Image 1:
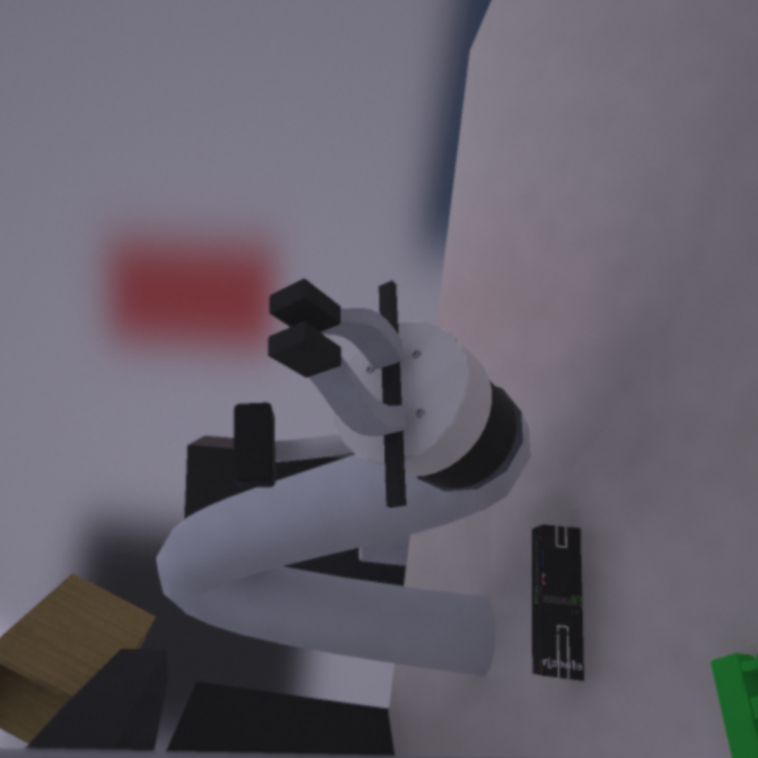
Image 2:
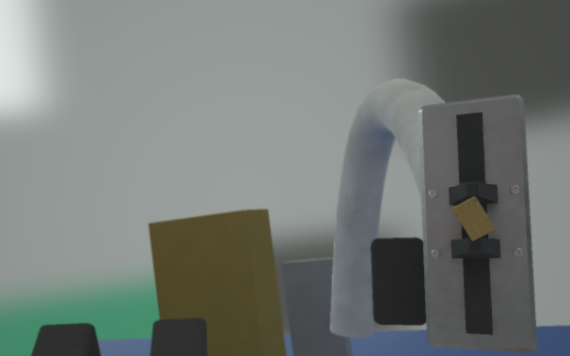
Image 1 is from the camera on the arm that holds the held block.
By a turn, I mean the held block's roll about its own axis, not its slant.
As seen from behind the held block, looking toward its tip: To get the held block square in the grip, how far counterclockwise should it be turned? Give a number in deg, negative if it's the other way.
27
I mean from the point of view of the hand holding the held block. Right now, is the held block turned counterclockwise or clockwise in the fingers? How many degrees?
27° clockwise
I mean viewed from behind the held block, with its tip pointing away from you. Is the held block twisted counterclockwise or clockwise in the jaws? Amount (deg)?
27° clockwise
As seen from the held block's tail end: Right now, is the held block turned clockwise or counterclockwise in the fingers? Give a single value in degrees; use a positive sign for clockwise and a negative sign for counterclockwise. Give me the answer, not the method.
27
